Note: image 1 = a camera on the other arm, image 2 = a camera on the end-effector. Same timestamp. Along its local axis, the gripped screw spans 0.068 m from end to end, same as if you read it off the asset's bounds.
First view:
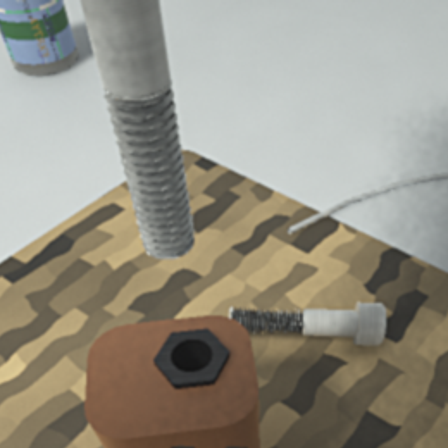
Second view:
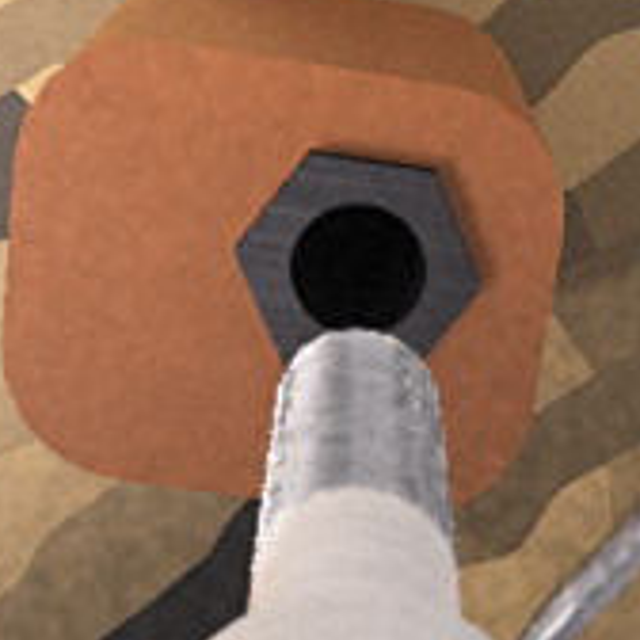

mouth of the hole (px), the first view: (191, 355)
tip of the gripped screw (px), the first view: (169, 243)
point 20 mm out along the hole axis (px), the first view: (181, 308)
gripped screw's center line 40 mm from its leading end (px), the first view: (127, 35)
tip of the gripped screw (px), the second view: (358, 405)
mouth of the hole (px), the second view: (358, 270)
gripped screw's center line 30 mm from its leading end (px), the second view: (355, 559)
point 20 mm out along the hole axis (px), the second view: (356, 329)
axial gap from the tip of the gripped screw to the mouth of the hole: 40.8 mm
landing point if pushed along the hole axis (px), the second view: (361, 270)
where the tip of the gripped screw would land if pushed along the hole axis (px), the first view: (192, 355)
